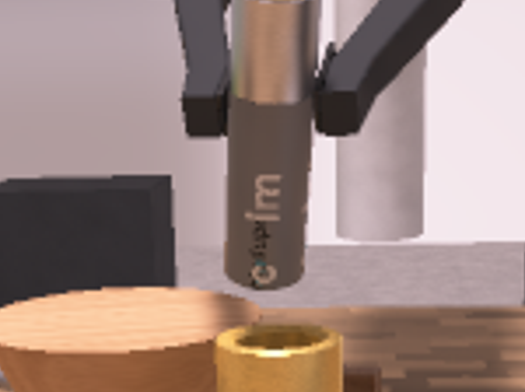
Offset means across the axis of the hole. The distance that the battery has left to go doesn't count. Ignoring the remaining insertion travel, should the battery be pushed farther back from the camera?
No.
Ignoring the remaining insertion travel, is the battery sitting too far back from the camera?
Yes.
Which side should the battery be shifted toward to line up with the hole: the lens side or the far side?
the lens side
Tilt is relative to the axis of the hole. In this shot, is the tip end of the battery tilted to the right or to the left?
It's tilted to the left.
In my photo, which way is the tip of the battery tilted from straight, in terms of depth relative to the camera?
Away from the camera
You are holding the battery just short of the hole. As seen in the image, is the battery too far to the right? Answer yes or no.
No
